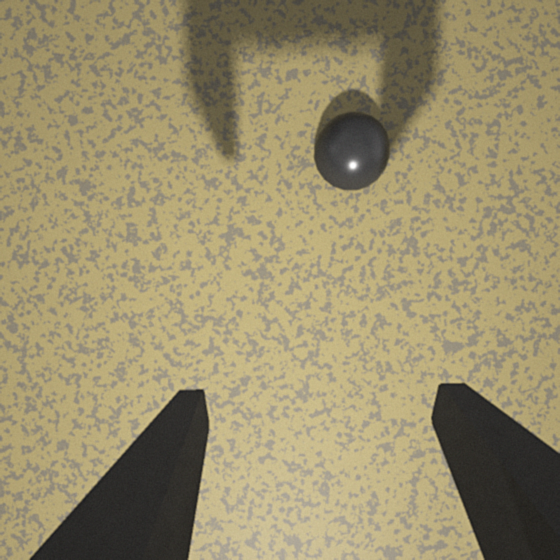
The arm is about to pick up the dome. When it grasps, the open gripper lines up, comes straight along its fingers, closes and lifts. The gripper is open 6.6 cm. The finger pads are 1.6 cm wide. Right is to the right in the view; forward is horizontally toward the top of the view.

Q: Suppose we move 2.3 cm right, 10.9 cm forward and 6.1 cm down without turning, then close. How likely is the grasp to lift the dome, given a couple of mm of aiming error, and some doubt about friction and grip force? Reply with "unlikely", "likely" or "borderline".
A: unlikely
